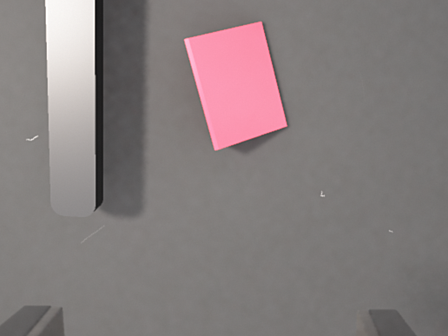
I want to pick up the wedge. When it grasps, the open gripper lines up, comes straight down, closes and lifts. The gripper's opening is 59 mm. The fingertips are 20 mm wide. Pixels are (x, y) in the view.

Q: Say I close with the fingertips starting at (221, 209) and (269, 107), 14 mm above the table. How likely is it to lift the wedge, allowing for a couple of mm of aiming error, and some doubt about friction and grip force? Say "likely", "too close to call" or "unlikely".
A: unlikely
